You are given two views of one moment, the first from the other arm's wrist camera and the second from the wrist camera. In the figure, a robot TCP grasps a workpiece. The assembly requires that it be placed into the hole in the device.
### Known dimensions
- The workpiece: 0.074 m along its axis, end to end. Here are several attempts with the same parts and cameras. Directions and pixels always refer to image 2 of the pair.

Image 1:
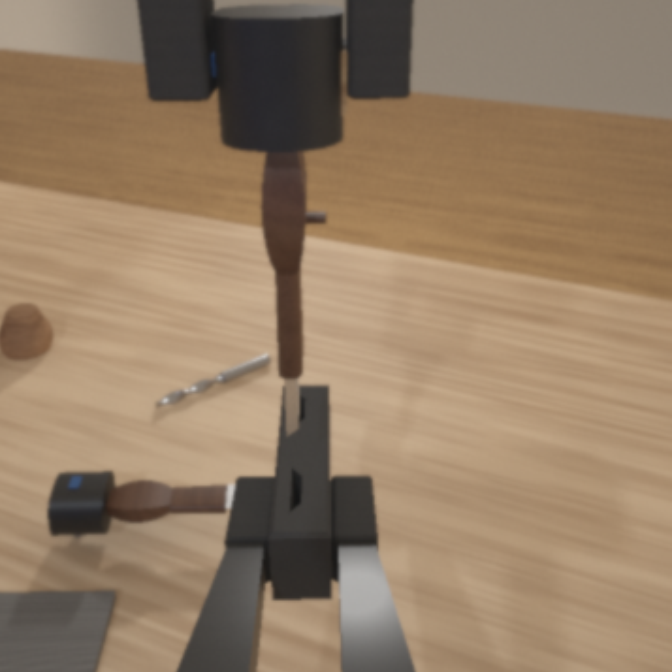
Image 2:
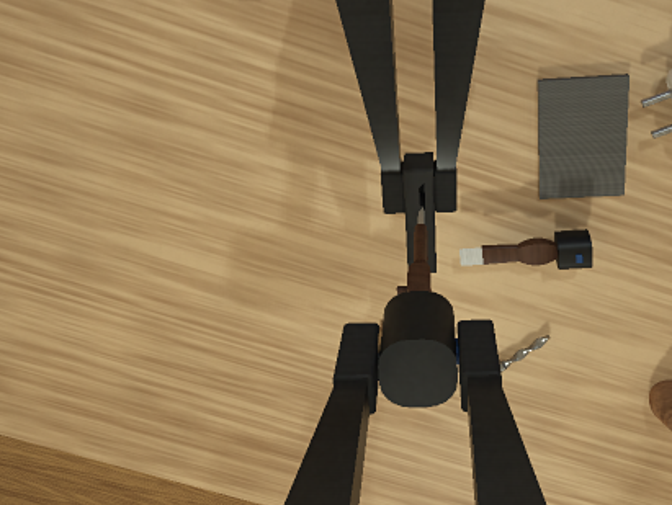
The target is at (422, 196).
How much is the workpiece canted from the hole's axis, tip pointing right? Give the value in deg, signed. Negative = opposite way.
0
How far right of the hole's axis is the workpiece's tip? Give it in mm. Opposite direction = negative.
0
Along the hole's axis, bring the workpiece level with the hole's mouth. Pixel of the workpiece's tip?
(422, 196)

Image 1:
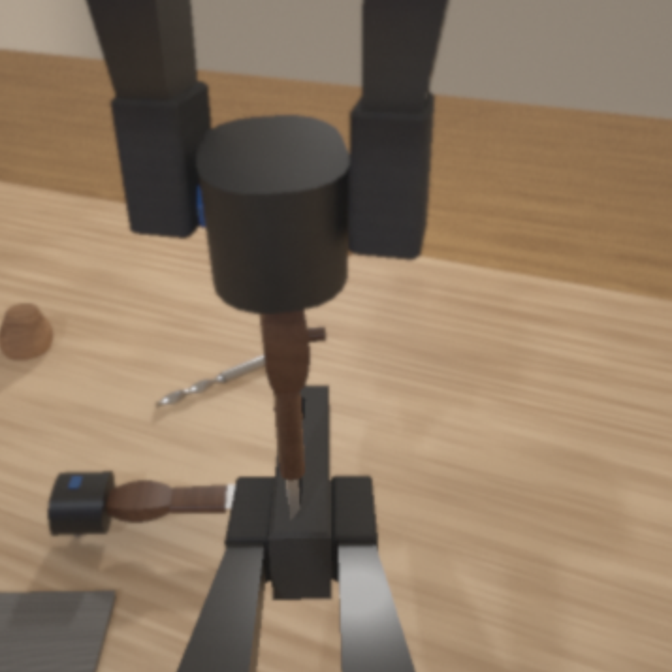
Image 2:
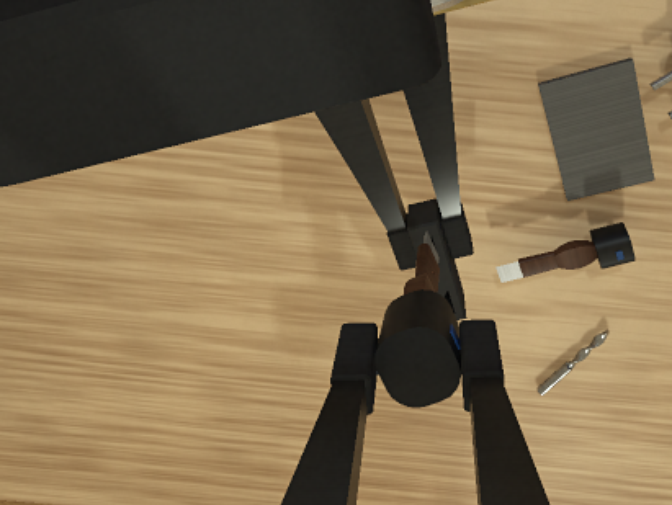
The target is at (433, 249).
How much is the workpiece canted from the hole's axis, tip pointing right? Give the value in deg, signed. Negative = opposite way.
3
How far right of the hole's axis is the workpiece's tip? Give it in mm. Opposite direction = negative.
-1
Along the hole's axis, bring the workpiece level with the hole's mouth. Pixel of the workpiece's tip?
(430, 236)

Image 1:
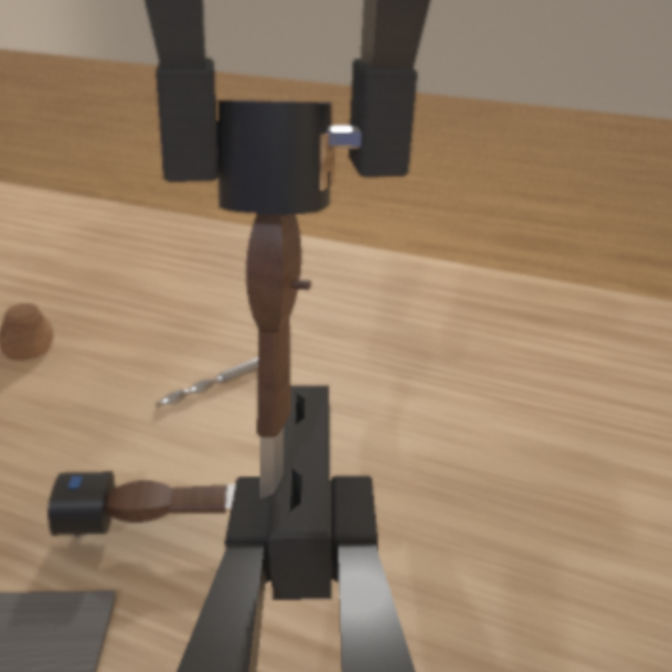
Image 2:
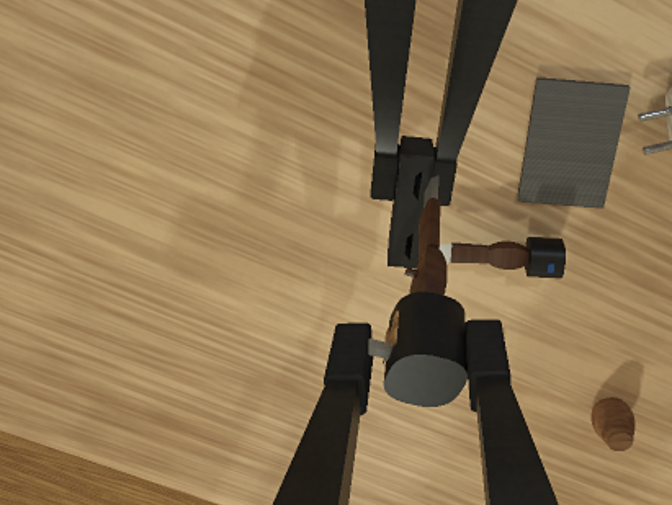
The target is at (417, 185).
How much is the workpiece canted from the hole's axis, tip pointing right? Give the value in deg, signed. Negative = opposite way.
4
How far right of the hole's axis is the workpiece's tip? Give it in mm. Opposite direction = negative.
5
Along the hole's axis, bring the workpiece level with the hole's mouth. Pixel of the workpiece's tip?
(429, 181)

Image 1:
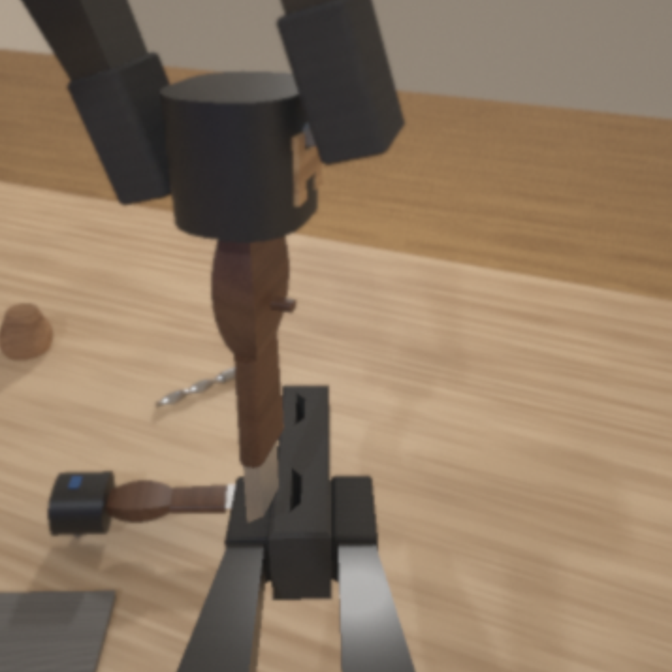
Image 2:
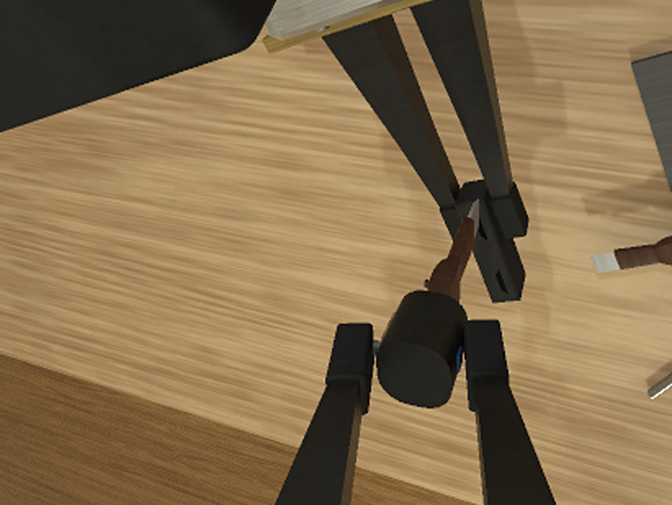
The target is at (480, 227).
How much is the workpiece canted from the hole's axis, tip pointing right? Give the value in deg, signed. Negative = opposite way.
0
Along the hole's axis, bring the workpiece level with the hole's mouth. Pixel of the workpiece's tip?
(481, 197)

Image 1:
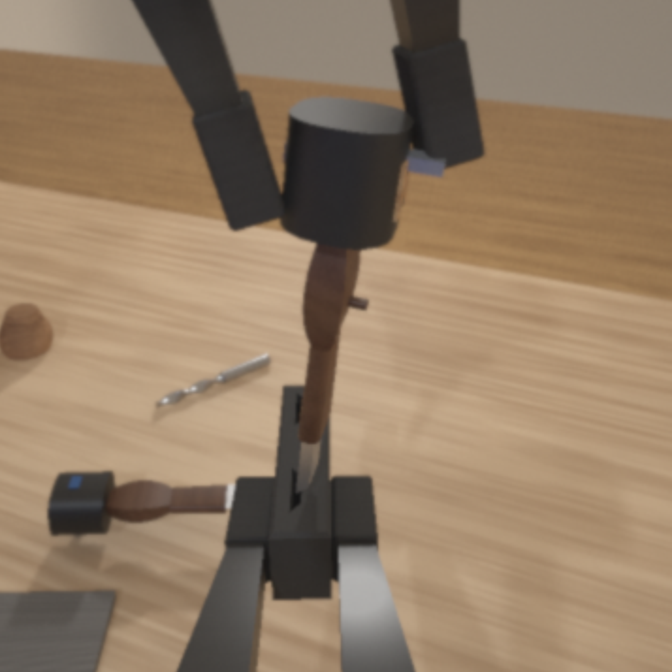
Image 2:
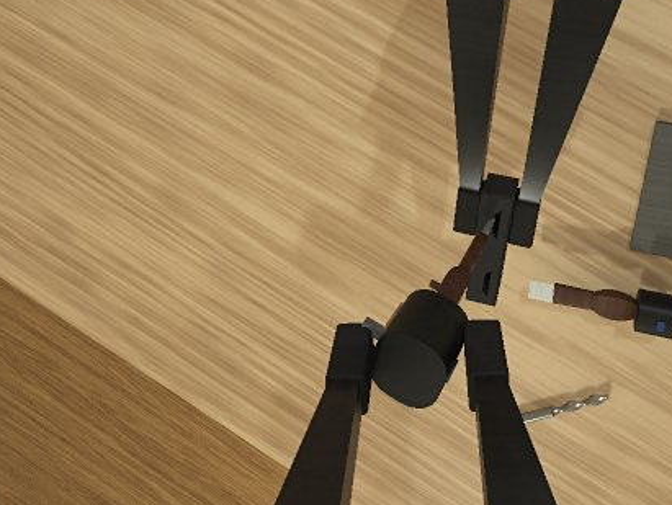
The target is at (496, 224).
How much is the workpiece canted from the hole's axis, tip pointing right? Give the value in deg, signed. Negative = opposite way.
7
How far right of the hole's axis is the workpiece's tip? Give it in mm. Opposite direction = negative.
-2
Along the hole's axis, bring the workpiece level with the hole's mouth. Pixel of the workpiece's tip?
(488, 224)

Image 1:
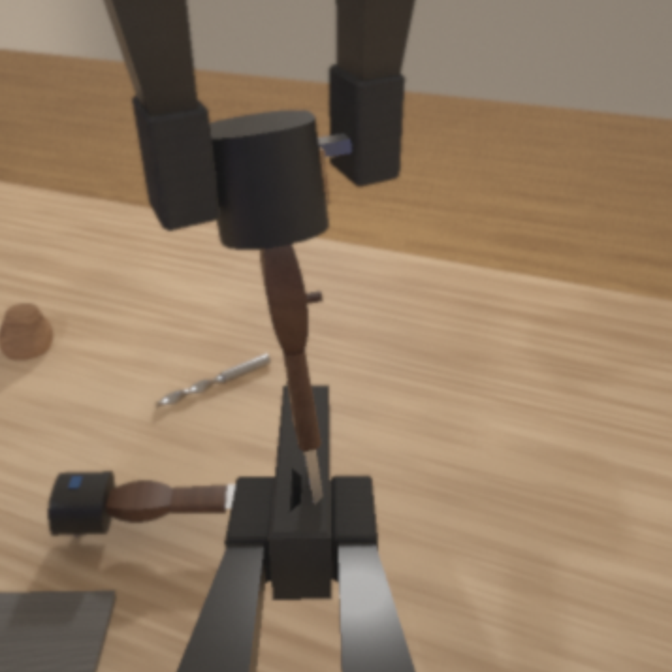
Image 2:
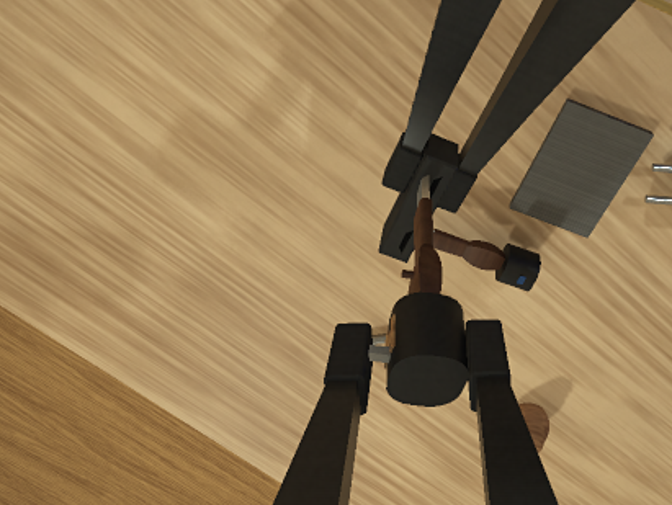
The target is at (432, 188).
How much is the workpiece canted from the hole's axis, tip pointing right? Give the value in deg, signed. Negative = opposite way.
-5
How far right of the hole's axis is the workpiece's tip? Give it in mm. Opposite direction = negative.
-4
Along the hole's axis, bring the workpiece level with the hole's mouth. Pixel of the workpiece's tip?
(422, 184)
